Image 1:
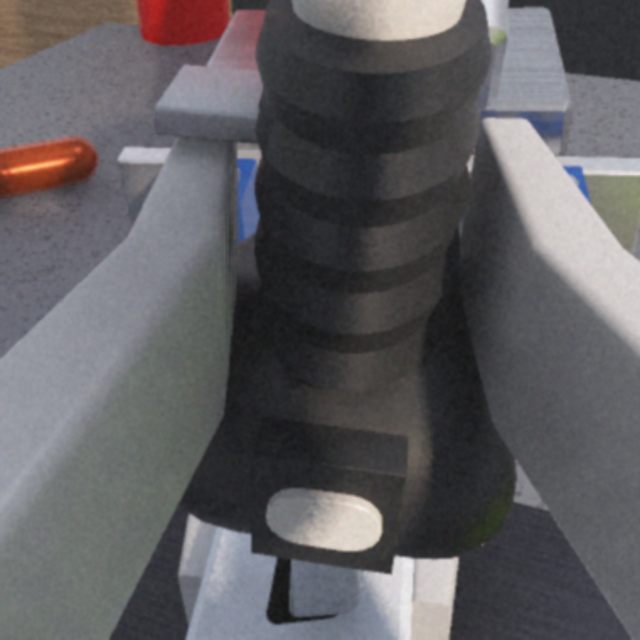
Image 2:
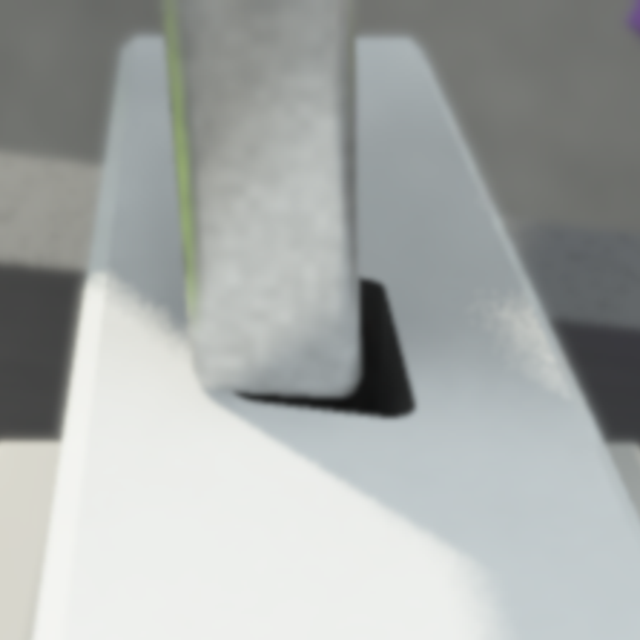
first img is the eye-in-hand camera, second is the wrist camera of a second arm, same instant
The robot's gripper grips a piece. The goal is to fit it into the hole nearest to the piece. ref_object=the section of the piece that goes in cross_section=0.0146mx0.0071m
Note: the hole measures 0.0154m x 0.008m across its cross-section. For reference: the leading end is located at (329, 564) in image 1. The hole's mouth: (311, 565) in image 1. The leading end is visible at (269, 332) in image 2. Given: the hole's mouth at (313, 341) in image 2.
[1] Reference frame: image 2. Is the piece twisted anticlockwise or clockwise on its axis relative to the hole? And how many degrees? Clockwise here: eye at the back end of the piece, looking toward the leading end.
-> anticlockwise, 0.1 degrees
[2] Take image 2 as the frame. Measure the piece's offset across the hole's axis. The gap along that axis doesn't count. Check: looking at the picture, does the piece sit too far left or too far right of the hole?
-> Too far left
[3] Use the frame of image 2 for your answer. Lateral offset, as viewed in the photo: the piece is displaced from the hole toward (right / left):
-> Left
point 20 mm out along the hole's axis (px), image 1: (304, 433)
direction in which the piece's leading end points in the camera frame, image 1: [-0.02, 0.84, 0.54]
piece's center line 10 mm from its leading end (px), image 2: (258, 107)
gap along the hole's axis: 0.4 mm
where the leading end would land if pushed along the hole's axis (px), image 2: (269, 341)
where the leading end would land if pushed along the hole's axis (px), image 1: (329, 567)
